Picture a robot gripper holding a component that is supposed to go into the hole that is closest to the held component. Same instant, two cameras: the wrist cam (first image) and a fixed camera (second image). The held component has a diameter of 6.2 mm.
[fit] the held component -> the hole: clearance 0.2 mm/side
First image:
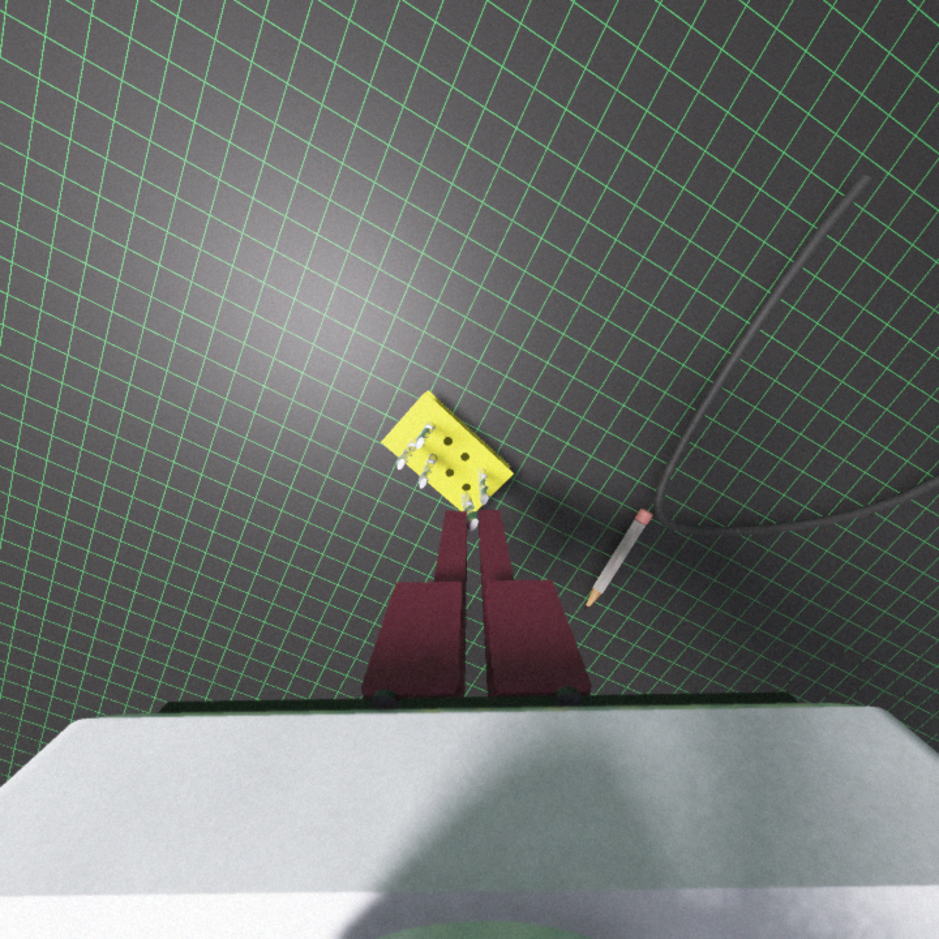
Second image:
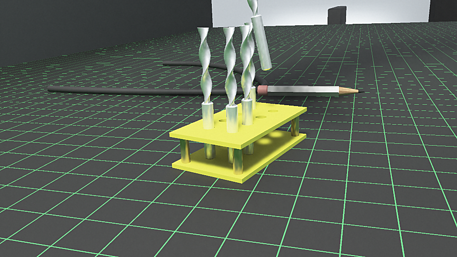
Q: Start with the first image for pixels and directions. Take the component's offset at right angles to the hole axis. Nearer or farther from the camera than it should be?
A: nearer
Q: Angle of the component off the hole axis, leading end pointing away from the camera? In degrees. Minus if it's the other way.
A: 11
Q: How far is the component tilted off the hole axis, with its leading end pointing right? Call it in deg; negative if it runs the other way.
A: -3
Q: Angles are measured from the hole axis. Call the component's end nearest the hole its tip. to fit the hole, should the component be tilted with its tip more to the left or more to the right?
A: right
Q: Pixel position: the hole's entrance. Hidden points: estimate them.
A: (466, 487)
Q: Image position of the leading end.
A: (465, 496)
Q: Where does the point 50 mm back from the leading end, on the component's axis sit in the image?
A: (470, 514)
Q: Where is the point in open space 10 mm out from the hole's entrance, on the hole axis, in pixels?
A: (466, 492)
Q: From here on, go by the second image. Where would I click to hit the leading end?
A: (267, 69)
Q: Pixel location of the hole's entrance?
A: (273, 110)
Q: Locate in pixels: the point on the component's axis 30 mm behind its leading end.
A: (256, 19)
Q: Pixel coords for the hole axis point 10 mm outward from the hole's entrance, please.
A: (272, 95)
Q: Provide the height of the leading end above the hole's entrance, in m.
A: 0.0262 m
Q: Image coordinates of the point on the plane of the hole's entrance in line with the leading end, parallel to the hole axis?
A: (267, 111)
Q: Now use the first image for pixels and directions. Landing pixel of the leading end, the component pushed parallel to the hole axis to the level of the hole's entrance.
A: (466, 482)
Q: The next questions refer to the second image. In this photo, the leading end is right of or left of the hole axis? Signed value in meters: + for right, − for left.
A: -0.0033
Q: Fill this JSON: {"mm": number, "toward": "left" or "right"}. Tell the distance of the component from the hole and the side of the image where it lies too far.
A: {"mm": 3.3, "toward": "left"}
